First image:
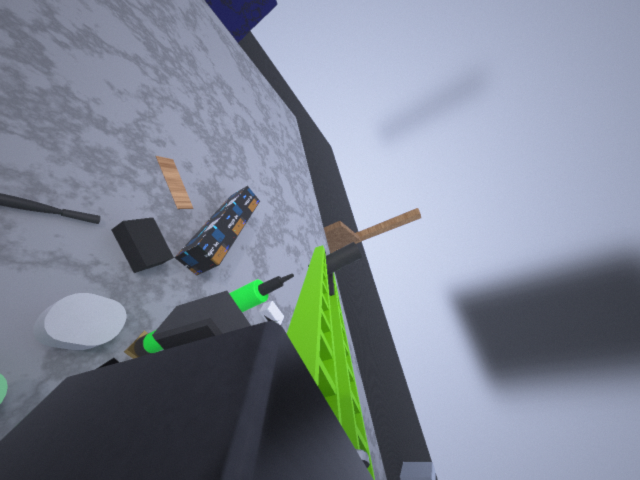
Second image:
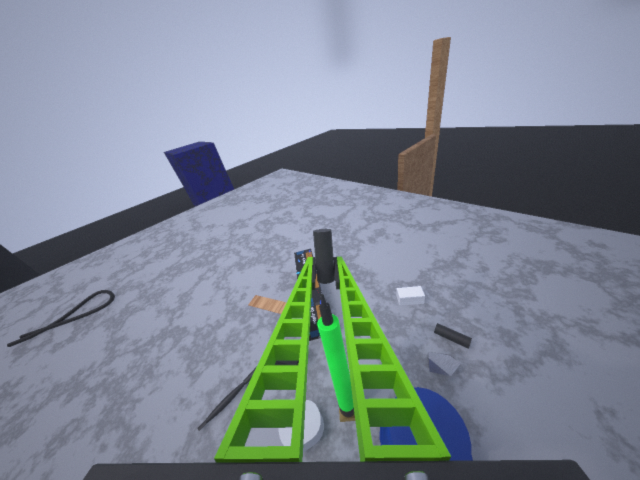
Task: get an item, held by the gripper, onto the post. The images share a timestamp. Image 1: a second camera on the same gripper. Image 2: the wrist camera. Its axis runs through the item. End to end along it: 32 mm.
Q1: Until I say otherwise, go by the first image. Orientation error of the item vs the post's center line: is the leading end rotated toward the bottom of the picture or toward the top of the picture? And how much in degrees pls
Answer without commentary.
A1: 1.4 degrees down

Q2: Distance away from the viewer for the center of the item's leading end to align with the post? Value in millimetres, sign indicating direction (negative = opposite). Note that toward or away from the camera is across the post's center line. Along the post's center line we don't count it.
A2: -3

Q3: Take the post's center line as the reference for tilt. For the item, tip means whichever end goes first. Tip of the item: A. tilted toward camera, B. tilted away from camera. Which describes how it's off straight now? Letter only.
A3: A
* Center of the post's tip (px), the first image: [293, 275]
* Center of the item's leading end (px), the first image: [311, 273]
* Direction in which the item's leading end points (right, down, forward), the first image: [-0.89, 0.45, -0.04]
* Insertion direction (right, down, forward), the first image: [-0.87, 0.44, 0.21]
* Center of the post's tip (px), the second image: [321, 294]
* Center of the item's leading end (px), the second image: [326, 280]
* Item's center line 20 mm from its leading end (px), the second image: [323, 249]
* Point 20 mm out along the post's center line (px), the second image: [315, 269]
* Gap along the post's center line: 11 mm
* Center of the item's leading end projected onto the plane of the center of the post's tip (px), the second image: [328, 293]
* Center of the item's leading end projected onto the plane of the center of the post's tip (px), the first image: [297, 280]
